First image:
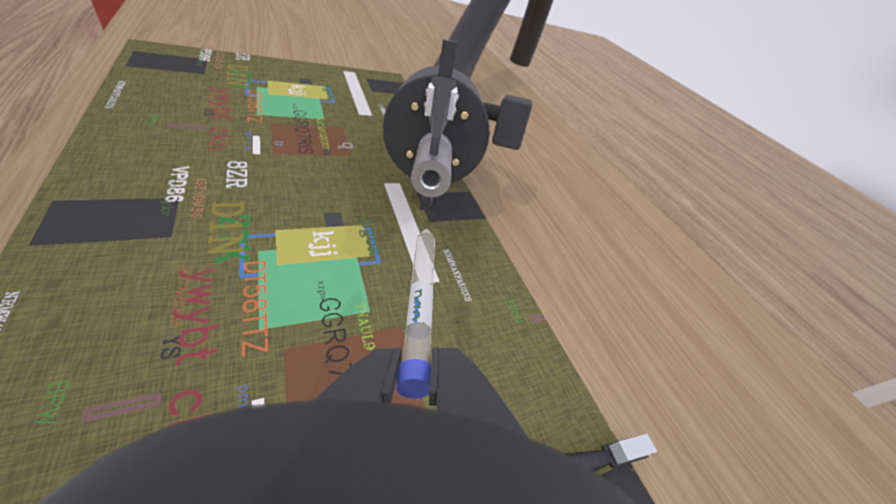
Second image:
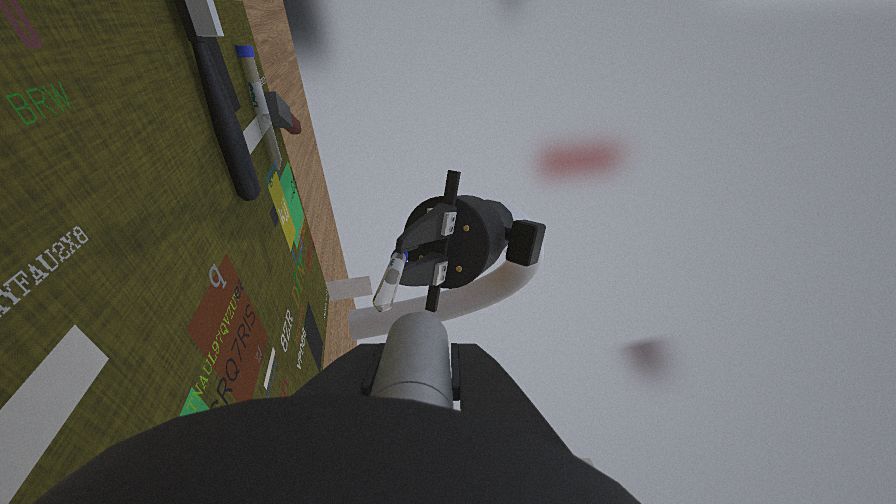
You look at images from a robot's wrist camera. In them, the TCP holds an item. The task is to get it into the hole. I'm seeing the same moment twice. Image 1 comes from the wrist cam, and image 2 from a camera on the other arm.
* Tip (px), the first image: (426, 230)
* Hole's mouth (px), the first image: (430, 179)
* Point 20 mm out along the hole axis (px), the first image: (428, 197)
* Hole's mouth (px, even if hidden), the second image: (417, 340)
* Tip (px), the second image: (380, 309)
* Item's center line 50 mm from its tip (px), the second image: (393, 272)
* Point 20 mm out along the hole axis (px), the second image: (420, 316)
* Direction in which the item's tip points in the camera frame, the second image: [0.04, 0.25, -0.97]
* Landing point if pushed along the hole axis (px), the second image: (368, 337)
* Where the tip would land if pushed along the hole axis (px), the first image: (429, 207)
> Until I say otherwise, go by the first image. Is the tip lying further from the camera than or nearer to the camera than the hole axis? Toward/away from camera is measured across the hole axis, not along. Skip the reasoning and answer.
Further
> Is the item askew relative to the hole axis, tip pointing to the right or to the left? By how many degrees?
Left, 1.4 deg
